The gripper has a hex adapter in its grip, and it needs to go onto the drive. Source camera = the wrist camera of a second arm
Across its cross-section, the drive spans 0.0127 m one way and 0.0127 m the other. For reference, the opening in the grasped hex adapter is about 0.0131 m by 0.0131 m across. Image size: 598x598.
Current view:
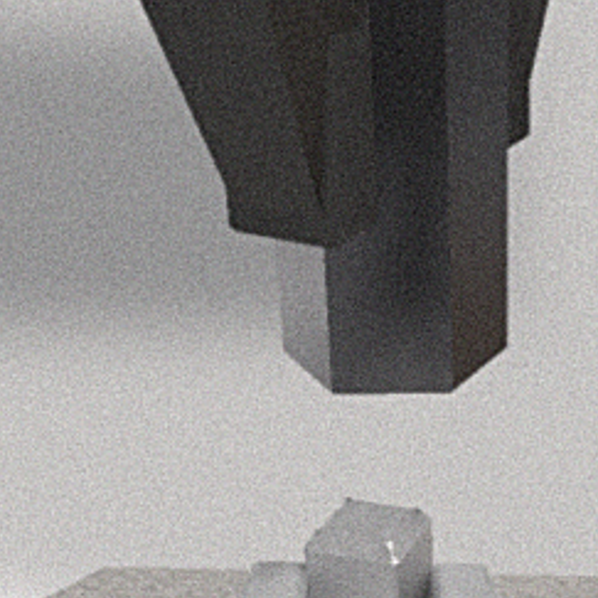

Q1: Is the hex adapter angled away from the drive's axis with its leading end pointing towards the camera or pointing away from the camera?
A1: away
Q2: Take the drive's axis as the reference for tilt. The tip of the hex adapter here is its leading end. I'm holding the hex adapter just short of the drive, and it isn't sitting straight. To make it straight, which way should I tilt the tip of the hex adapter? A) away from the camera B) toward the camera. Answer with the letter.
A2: B
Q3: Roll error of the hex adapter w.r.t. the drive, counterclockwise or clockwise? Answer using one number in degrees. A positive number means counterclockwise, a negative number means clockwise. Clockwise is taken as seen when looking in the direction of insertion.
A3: -10.1
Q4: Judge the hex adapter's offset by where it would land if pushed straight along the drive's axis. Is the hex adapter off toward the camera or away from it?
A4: toward
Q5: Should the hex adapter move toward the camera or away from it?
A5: away
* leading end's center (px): [395, 351]
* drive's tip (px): [368, 519]
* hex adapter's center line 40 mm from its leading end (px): [382, 5]
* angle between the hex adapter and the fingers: 0.0 degrees
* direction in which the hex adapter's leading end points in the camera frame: [0.05, 0.91, 0.40]
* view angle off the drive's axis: 62.4 degrees
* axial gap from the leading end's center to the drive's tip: 23.2 mm
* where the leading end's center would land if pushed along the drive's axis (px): [402, 528]
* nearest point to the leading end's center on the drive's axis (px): [359, 344]
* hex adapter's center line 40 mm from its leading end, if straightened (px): [380, 1]
